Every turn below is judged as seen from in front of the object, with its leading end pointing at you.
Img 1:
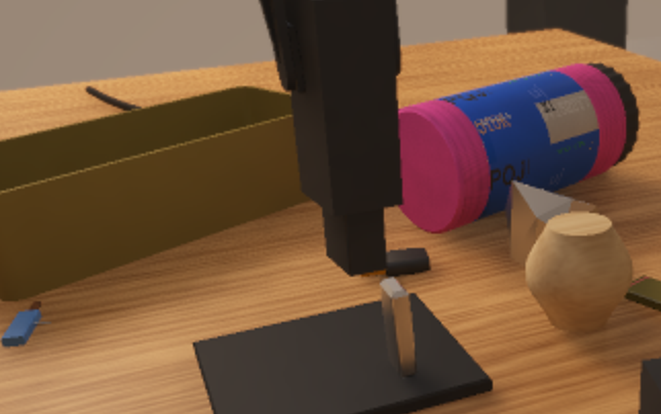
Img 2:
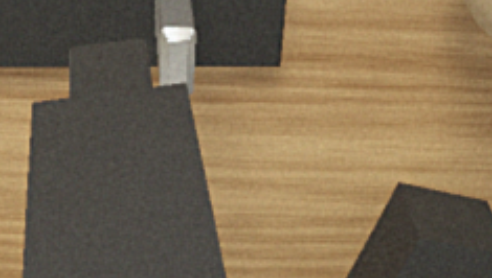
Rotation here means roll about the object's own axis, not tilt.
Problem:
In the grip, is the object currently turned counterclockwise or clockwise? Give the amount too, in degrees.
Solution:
6 deg clockwise
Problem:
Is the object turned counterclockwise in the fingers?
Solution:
No
